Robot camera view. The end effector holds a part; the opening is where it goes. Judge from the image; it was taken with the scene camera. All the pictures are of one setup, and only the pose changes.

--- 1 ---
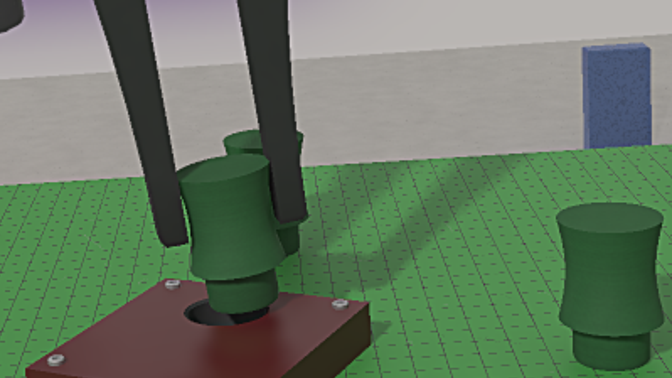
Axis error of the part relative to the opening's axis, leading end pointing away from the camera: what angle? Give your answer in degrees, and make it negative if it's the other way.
-1
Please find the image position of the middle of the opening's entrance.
(226, 310)

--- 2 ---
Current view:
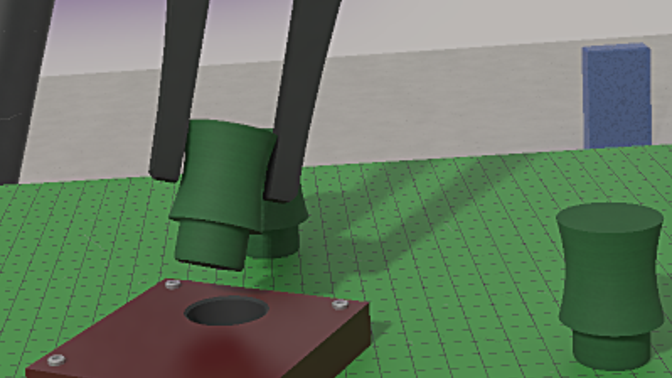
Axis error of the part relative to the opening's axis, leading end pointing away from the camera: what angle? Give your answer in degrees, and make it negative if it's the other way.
-22
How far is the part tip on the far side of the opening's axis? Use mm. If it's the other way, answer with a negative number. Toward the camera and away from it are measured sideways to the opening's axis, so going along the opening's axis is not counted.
0.8
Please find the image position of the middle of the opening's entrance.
(226, 310)

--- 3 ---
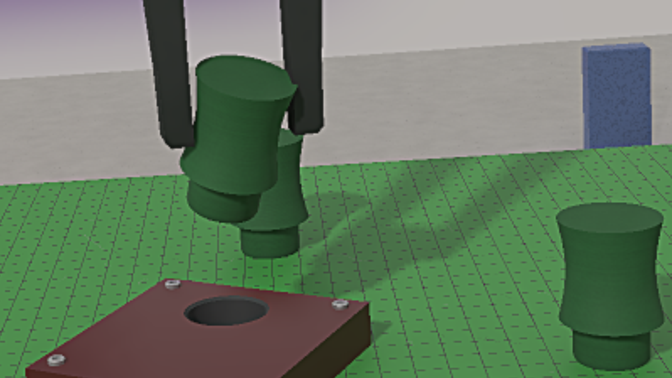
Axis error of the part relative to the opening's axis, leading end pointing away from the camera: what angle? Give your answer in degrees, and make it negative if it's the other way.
13
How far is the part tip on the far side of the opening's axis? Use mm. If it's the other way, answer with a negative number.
-5.7
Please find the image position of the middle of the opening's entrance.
(226, 310)

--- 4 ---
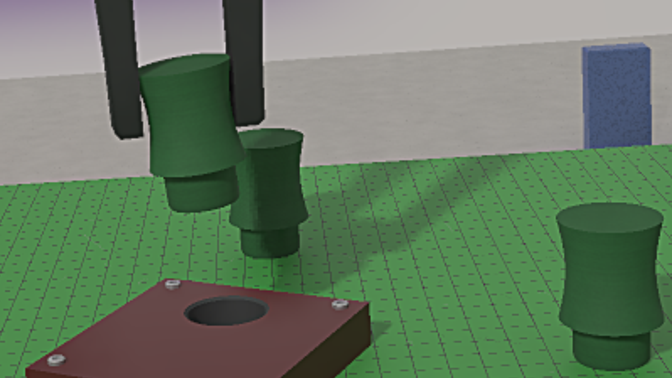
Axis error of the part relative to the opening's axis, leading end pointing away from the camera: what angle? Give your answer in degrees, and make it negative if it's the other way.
-1
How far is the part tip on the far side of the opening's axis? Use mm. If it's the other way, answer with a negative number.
-2.8
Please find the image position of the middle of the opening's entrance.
(226, 310)

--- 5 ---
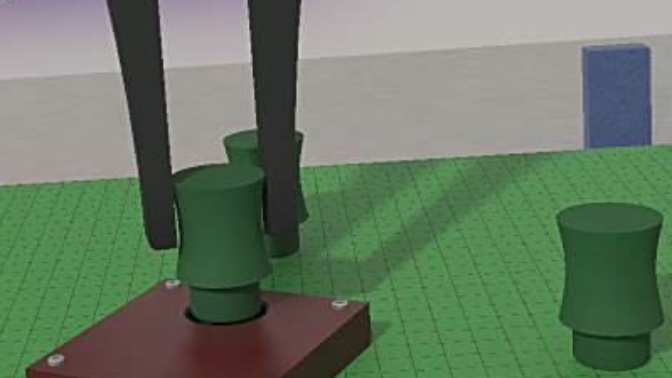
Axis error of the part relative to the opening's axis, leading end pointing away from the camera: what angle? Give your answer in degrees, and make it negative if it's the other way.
0
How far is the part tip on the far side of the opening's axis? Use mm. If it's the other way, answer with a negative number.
0.0
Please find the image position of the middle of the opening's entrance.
(226, 310)

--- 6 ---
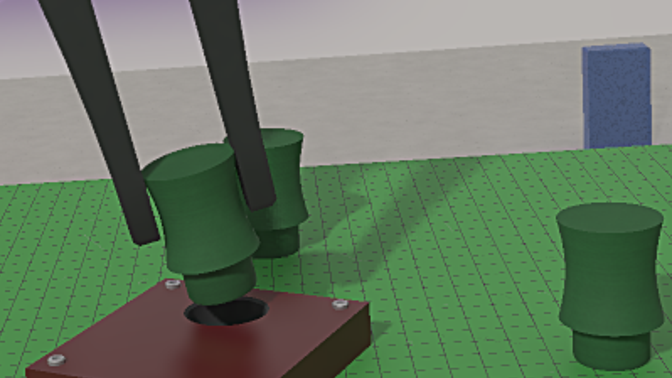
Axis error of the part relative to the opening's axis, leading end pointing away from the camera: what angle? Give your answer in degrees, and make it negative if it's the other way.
2
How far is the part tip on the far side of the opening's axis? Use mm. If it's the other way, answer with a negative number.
0.4
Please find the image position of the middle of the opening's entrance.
(226, 310)

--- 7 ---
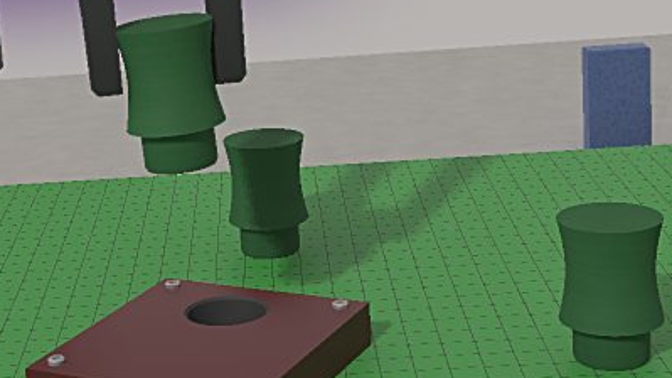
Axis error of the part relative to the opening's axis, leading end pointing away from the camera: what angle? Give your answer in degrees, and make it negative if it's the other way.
-1
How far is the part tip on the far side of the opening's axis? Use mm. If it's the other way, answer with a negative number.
-8.1
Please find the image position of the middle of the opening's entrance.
(226, 310)

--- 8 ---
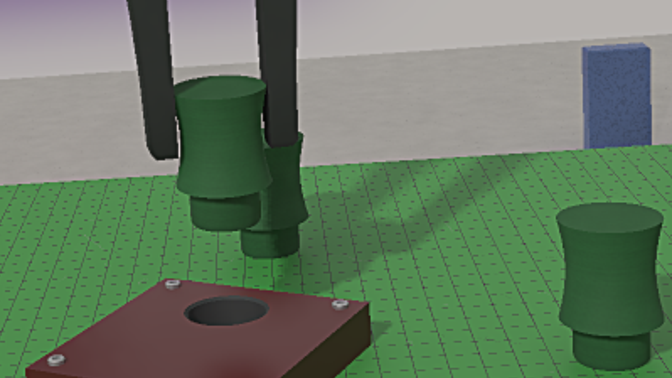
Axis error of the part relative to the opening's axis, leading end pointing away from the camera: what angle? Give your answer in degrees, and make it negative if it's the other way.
2
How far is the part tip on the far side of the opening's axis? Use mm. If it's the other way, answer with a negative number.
6.8
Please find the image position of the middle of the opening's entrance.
(226, 310)
